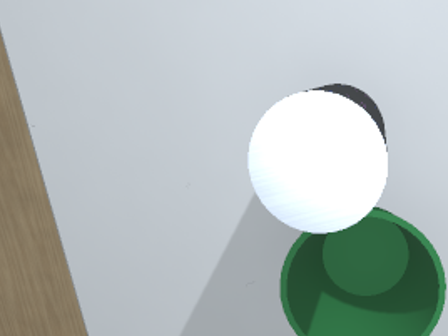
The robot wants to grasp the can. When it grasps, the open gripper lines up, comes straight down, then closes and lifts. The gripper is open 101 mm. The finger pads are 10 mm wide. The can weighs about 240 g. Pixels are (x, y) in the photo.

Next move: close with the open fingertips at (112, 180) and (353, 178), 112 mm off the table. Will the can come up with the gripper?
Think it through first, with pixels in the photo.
Way in: a finger hits the can at (354, 175).
Answer: No.
